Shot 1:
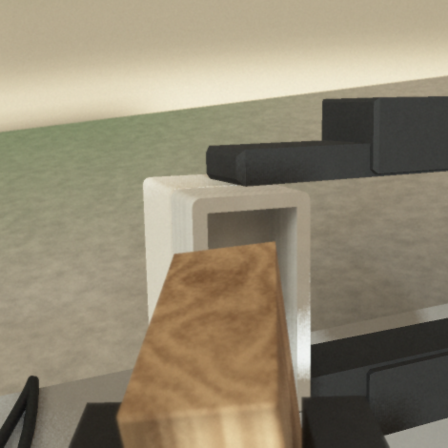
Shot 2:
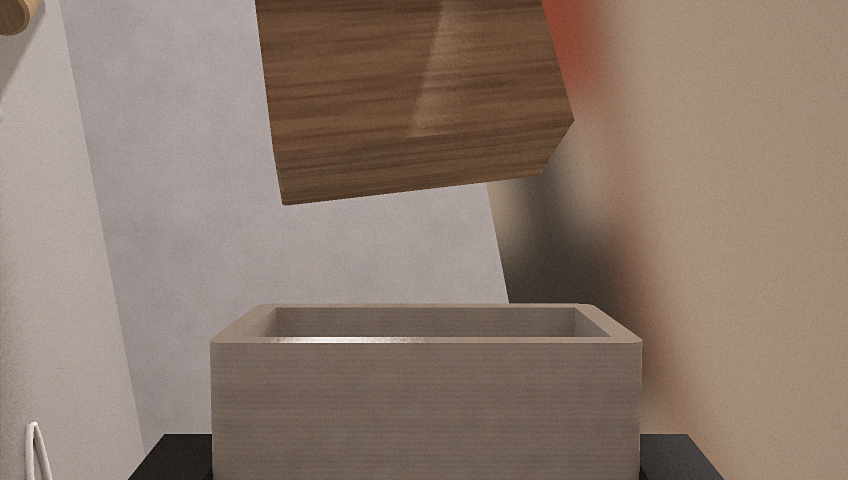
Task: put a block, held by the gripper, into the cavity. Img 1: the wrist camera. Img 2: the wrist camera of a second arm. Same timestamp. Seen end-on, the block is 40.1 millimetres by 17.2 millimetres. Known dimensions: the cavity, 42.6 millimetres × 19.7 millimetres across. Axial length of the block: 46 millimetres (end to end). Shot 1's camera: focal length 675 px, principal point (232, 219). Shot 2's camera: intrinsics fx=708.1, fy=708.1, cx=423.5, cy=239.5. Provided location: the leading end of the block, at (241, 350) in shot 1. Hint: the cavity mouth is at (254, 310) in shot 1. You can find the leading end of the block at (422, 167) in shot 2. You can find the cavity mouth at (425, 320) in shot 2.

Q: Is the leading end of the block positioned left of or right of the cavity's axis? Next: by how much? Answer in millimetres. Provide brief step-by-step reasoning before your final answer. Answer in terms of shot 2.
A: Leading end at (422, 167), cavity at (425, 320)
Gap along the axis ≈ 19.9 mm
Pushed straight in, it lands at (422, 306)
Its miss has a component of 3.4 px left
Scale that way ≈ 7.35 px/mm
Offset = 3.4 / 7.35 = 0.5 mm
Final answer: 0.5 mm left

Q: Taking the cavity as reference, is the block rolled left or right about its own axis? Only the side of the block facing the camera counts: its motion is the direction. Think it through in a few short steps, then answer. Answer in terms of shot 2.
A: Across its leading end, its midline runs from (281, 182) to (553, 152)
Matched to the cavity, that would run from (285, 191) to (558, 142)
So it's rolled about 9° right
Final answer: right

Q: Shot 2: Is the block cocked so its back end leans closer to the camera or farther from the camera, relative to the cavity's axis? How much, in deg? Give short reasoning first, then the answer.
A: If it were straight, the block would be seen about 91° from end-on
It's seen about 114° from end-on
Its back end leans 114 - 91 = 23° farther from the camera, so its leading end points closer to the camera
Final answer: 23° farther

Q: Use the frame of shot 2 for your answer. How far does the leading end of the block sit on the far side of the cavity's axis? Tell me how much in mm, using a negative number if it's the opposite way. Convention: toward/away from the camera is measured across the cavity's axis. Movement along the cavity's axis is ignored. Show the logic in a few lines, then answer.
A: Shot 2: leading end at (422, 167), cavity at (425, 320)
Shot 1: leading end at (241, 350), cavity at (254, 310)
Let g be the gap along the axis, d the offset away from shot 2's camera, and s the offset to the right in shot 2
s ≈ -0.5 mm
In shot 2 it looks 21.5 mm out along the axis: 0.98 g + 0.19 d = 21.5
In shot 1 it looks 2.4 mm out along the axis: 0.46 g - 0.68 d - 0.58 s = 2.4
Solving: g = 19.9 mm, d = 10.4 mm
Final answer: 10.4
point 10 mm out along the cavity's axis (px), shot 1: (273, 324)
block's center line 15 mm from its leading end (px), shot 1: (237, 400)
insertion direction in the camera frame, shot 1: [-0.34, -0.15, 0.93]
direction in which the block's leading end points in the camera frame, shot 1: [0.05, -0.34, 0.94]
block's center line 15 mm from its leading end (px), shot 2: (404, 75)
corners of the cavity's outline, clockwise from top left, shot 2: (240, 336), (276, 307), (574, 307), (611, 336)
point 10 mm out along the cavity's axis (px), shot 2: (425, 243)
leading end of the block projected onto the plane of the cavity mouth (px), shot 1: (207, 318)
